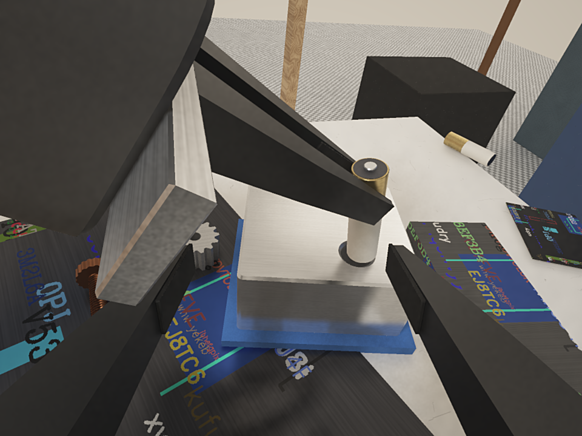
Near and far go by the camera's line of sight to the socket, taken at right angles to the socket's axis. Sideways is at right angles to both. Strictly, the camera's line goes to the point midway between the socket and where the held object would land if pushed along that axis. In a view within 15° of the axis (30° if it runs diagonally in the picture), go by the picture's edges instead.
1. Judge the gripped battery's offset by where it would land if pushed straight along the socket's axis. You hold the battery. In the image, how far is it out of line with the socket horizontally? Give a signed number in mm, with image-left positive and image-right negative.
-1.9 mm

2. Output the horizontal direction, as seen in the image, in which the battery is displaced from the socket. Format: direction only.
right

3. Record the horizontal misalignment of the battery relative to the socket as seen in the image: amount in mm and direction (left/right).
1.9 mm right

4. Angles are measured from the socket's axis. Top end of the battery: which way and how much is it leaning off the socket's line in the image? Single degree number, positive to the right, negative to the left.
-8°

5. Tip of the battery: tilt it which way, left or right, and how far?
8° to the left

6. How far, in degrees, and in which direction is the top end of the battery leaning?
8° to the left

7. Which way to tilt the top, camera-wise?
Away from the camera.
